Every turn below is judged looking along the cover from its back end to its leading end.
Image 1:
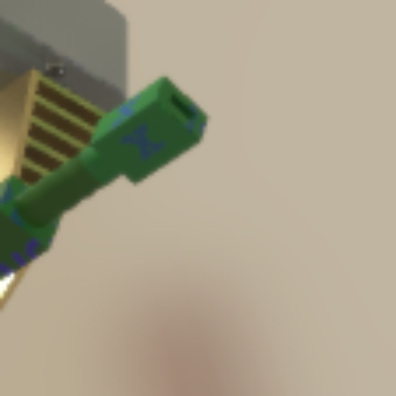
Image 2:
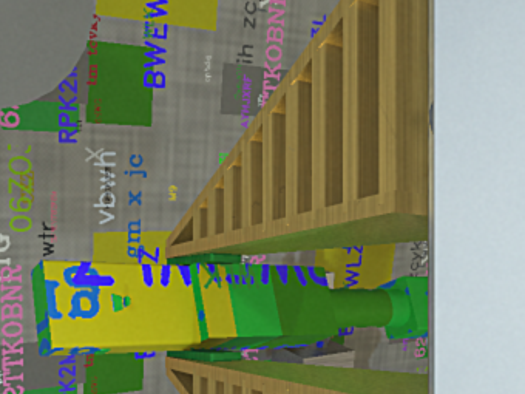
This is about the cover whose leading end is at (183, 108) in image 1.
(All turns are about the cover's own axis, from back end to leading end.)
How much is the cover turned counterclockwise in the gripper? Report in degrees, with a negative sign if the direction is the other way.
17
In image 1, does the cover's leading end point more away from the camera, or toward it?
toward
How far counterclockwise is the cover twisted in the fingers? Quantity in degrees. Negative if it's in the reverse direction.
17
